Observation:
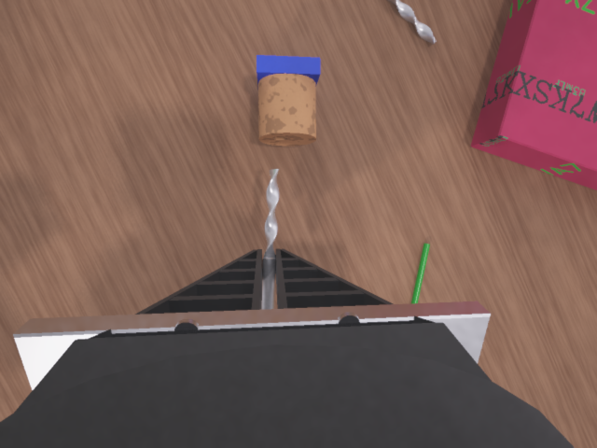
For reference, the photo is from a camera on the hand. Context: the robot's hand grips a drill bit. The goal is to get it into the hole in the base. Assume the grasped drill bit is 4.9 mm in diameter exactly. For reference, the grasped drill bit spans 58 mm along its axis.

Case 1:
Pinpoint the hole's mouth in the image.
(279, 138)

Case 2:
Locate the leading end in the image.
(273, 170)

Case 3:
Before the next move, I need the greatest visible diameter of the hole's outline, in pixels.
13 px

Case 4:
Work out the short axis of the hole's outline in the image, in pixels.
3 px

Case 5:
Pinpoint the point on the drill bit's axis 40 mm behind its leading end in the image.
(268, 279)

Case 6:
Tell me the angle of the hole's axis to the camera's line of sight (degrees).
76 deg

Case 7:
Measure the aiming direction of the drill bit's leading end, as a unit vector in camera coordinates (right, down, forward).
[0.04, -1.00, 0.06]

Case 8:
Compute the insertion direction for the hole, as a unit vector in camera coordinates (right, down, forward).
[-0.01, -1.00, -0.01]

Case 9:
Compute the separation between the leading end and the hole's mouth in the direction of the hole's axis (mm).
13.2 mm

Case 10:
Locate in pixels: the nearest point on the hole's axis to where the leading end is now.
(280, 172)

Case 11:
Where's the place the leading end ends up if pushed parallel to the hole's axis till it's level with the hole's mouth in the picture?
(273, 133)

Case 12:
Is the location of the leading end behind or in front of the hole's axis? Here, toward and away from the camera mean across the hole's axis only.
In front

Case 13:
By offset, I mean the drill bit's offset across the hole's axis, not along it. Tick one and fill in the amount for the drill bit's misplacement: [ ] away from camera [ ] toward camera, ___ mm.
Toward camera, 5.9 mm

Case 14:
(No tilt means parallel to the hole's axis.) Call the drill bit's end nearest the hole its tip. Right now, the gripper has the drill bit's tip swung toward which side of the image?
Right

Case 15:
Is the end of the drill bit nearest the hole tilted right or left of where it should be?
right

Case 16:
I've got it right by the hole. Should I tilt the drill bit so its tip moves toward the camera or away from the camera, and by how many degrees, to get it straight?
Tip toward the camera, 4°
